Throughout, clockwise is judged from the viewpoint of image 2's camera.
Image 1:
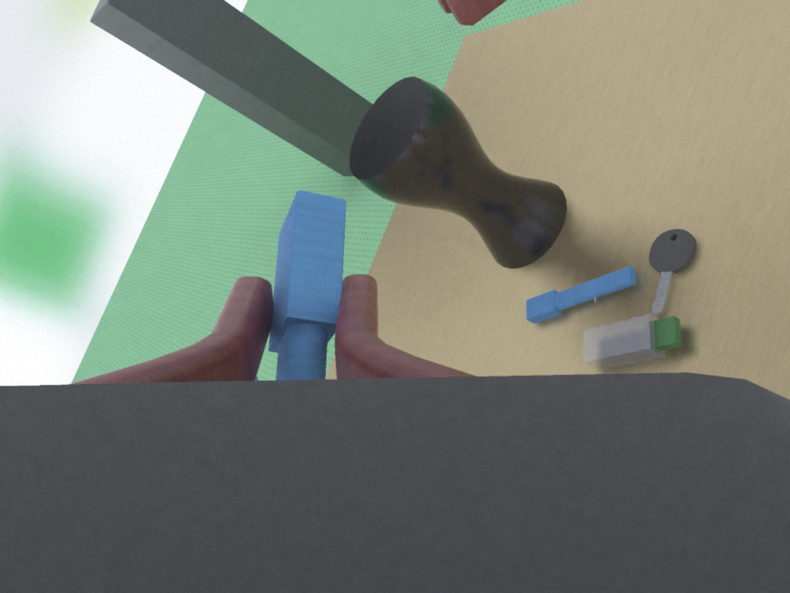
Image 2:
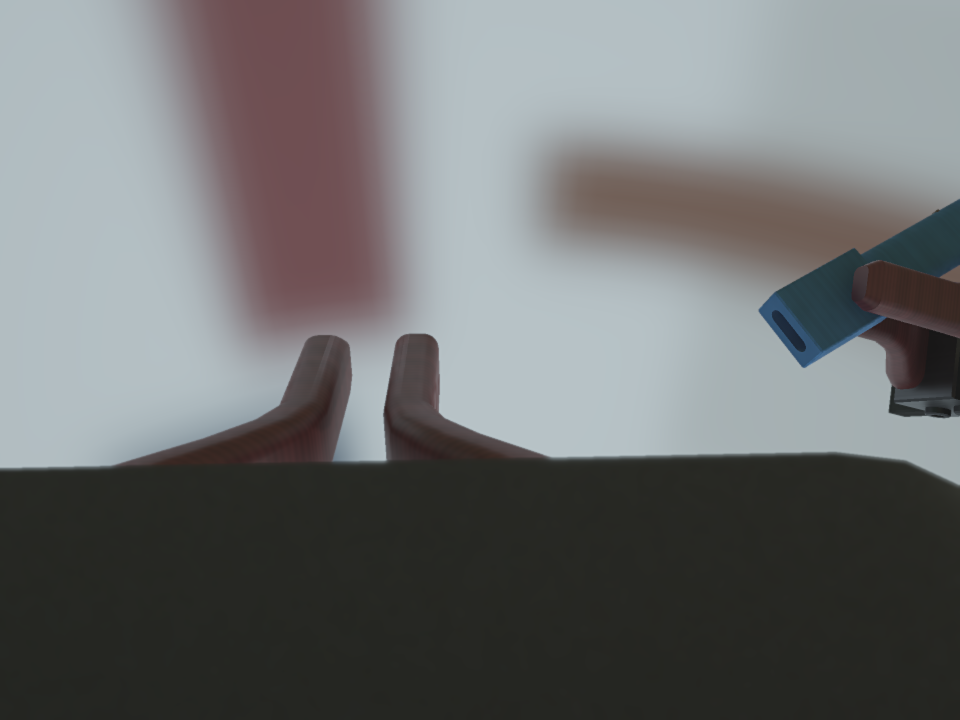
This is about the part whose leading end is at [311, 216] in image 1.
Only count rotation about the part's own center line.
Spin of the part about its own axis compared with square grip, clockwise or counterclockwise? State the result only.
Counterclockwise

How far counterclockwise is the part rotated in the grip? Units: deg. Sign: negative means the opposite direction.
20
